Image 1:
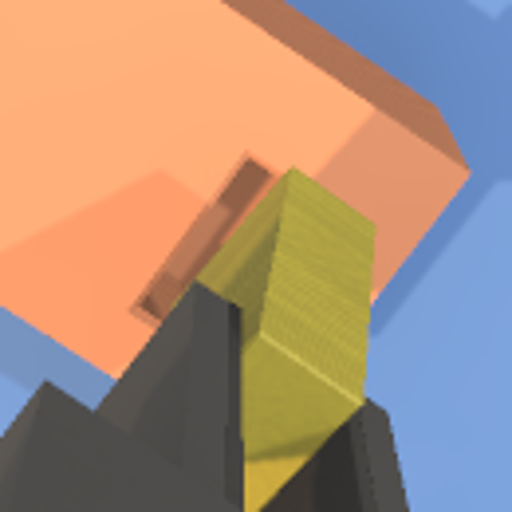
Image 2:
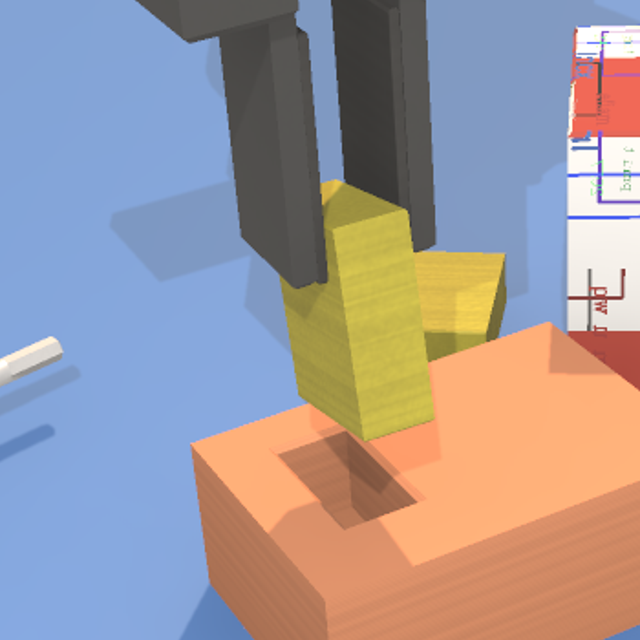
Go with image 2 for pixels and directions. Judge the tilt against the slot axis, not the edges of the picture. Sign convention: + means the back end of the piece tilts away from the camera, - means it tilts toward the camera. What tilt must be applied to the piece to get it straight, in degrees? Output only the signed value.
-11
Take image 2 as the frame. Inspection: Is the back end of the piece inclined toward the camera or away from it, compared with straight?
The back end is inclined 11° away from the camera.
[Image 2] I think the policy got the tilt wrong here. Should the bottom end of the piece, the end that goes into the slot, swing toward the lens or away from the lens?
away
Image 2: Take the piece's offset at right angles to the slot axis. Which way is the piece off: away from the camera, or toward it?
toward
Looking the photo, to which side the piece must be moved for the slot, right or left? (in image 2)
Left
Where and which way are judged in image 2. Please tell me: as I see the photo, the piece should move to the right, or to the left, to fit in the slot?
To the left
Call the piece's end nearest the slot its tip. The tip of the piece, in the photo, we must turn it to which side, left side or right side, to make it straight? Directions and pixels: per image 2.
left
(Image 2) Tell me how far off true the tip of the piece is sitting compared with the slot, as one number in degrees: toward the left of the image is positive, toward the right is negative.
-4°
